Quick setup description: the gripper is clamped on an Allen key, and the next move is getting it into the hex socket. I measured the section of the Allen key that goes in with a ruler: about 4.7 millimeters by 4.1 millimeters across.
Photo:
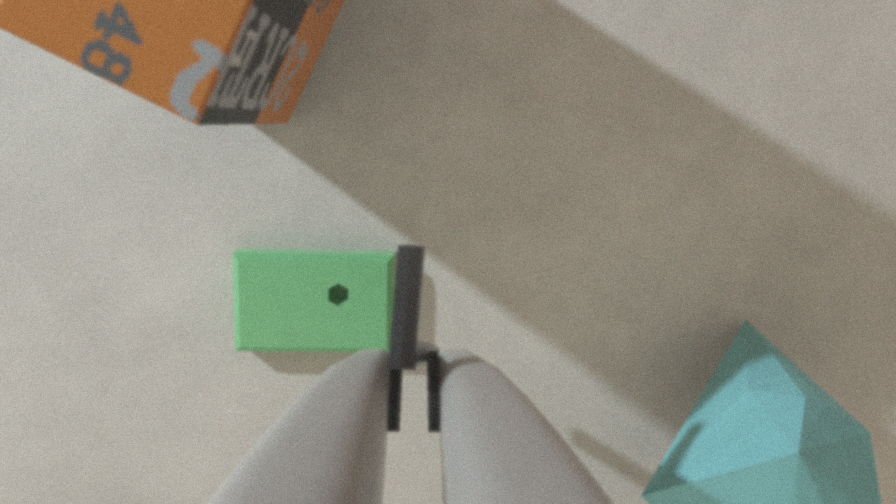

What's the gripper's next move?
Tilt the Allen key's back end 9 degrees right and 16 degrees away from the camera, pivoting on its tip. Twist it 3 degrees counterclockwise, as seen from its back end. Shift the Allen key 23 mm left and 5 mm towards the camera. Then slide it straight in.
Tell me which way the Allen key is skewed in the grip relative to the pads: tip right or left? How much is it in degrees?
6 degrees right
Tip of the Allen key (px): [430, 353]
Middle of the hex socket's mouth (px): [338, 294]
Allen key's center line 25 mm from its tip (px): [418, 353]
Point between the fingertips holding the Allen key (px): [414, 362]
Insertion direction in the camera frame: [-0.04, -0.17, 0.98]
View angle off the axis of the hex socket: 15 degrees
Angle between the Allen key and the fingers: 25 degrees
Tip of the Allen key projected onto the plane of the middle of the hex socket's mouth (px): [429, 333]
